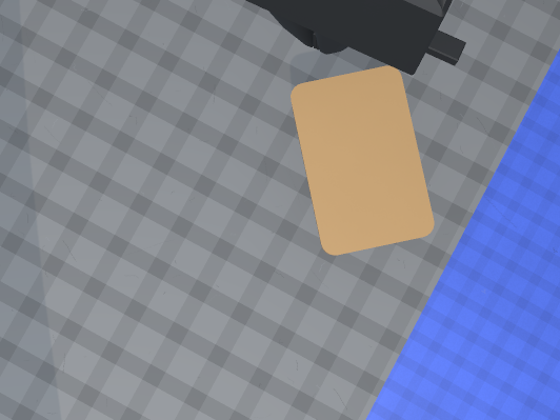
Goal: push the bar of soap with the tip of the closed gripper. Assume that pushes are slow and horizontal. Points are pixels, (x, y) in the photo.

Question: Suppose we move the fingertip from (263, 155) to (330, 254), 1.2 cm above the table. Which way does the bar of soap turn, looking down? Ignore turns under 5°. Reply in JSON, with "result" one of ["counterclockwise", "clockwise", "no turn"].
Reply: {"result": "counterclockwise"}

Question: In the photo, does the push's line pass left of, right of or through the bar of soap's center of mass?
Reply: Left of it

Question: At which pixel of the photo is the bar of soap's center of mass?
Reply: (359, 164)

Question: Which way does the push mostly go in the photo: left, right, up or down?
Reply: down
